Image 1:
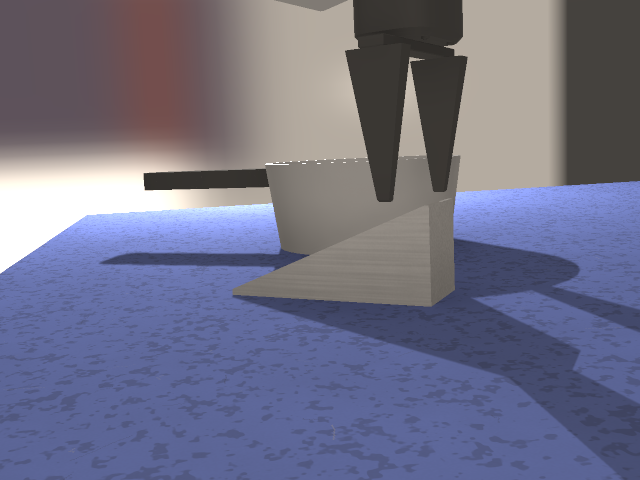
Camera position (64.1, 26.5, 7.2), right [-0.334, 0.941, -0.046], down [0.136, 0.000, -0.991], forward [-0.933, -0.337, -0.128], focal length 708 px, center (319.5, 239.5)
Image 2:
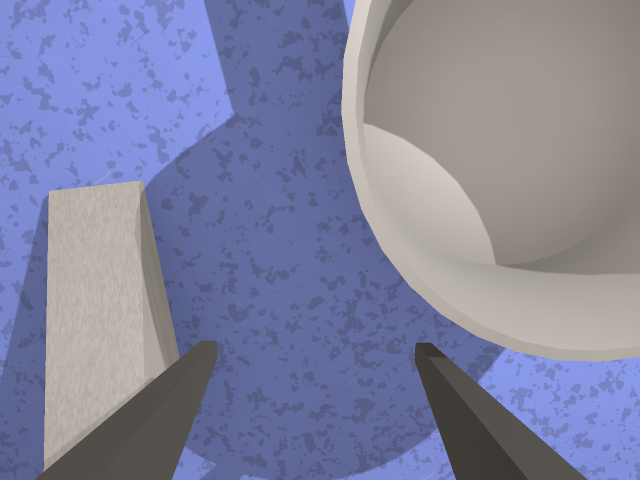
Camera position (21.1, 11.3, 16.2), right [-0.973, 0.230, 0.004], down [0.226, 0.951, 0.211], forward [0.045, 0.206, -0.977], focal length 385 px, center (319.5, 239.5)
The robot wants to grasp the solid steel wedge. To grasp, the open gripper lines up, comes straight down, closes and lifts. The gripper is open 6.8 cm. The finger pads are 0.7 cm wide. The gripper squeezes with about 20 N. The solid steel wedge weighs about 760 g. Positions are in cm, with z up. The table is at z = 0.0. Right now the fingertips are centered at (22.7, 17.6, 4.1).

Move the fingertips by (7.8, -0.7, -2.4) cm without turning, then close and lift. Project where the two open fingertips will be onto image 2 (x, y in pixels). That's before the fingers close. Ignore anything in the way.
(45, 344) and (211, 345)

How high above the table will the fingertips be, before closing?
1.7 cm

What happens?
It's held firmly, and lifts cleanly.
